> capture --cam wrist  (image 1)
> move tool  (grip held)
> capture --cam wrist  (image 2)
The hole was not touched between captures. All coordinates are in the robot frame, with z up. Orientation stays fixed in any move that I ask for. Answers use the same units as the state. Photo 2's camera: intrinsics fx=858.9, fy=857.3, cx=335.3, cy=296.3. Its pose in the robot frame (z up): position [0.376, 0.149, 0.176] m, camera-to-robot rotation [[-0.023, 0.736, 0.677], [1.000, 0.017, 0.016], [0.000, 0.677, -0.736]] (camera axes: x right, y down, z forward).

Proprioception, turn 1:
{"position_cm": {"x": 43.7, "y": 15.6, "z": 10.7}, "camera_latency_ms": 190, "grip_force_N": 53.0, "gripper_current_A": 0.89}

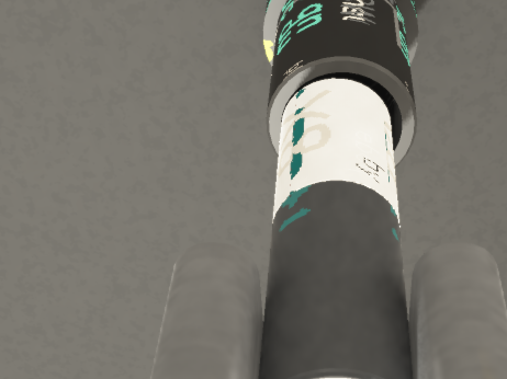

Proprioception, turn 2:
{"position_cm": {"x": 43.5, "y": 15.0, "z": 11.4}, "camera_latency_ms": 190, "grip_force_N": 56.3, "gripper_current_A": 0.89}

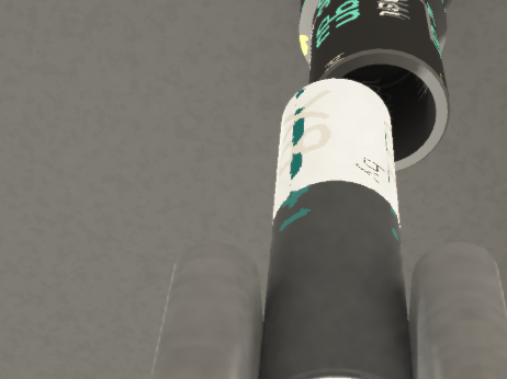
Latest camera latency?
190 ms
